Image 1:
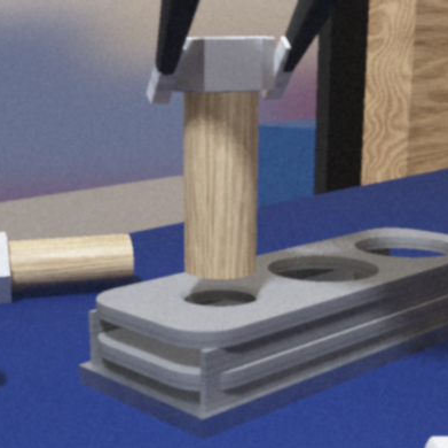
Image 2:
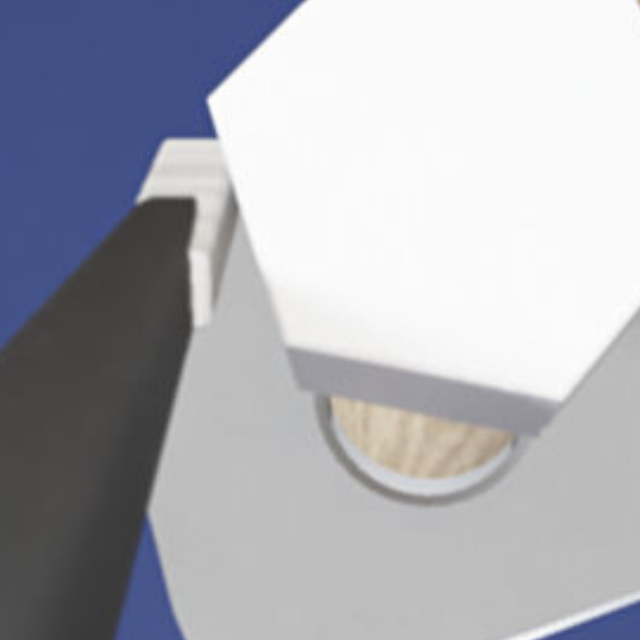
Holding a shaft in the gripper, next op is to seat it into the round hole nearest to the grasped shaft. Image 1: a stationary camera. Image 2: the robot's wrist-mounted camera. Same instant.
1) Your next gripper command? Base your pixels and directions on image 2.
It's lined up and straight, so guide it straight in.
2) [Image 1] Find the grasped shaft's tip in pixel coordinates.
x=220, y=269
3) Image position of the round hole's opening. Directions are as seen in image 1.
x=220, y=295
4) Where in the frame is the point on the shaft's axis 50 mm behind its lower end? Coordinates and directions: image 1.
x=220, y=154
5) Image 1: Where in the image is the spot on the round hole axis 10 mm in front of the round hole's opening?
x=220, y=273
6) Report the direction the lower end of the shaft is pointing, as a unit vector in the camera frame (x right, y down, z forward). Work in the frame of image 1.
[0.01, 0.96, 0.30]
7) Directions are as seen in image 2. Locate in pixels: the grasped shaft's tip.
x=429, y=372
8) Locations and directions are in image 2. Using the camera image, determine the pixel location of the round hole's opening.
x=427, y=387
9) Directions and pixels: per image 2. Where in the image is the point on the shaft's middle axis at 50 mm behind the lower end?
x=443, y=285
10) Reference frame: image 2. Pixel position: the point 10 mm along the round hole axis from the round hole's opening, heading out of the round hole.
x=429, y=374
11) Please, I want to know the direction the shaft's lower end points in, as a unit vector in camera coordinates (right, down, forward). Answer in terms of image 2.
[0.00, 0.42, 0.91]
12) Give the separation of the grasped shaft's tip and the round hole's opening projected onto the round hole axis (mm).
11.5 mm
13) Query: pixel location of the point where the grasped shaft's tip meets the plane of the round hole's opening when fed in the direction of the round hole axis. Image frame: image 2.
x=427, y=387
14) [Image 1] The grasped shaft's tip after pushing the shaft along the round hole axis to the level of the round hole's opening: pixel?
x=220, y=295
